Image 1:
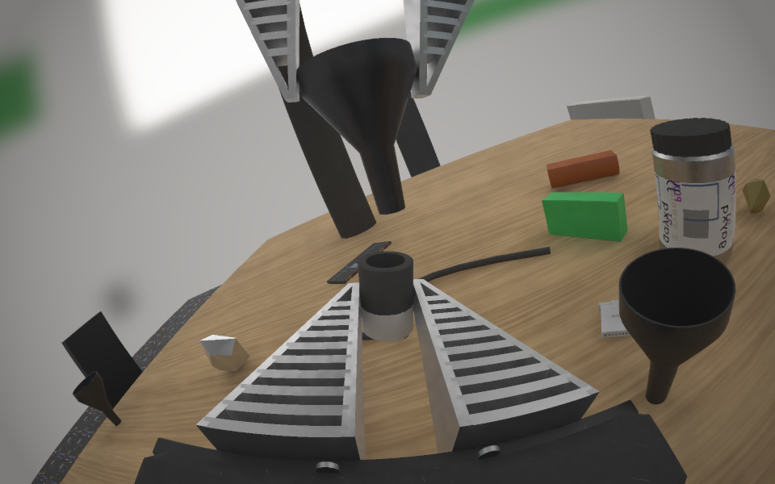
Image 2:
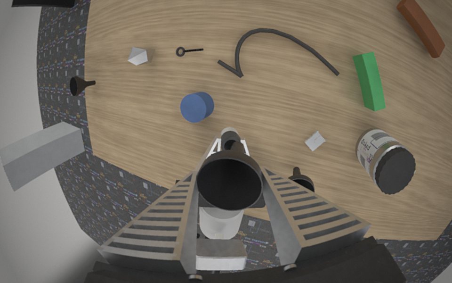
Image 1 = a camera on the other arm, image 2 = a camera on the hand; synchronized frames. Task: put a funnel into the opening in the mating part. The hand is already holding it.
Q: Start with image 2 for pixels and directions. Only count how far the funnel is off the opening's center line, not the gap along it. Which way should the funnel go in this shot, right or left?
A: It should go left.

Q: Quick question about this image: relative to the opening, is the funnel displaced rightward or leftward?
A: It's displaced rightward.

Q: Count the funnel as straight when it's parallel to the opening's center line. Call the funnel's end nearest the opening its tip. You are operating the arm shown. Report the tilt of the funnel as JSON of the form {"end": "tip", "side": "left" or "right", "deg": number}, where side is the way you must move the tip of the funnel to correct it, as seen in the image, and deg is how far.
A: {"end": "tip", "side": "left", "deg": 12}

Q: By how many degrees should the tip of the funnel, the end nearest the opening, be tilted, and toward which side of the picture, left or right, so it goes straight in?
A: 12° to the left

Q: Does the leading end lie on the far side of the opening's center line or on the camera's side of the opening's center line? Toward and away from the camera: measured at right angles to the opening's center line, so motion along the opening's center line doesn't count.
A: Camera's side

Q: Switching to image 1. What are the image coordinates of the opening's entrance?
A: [385, 260]

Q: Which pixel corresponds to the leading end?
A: [392, 209]

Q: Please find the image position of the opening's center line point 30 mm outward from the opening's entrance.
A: [382, 182]

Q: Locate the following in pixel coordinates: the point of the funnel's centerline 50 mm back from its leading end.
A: [360, 86]

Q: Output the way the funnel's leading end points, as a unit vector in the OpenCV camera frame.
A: [0.24, 0.91, 0.34]

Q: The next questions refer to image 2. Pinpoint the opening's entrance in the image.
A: [231, 146]

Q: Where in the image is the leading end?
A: [237, 146]

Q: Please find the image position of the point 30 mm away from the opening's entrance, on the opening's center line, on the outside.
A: [234, 160]

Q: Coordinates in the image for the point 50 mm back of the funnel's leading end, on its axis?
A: [231, 177]

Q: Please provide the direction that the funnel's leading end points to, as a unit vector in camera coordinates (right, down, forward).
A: [0.16, -0.41, 0.90]

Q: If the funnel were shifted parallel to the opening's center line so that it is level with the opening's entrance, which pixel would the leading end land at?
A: [235, 139]

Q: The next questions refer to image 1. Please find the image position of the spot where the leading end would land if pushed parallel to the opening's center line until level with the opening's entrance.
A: [393, 252]

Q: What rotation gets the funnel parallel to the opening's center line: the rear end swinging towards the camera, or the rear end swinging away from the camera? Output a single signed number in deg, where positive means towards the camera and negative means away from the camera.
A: -3
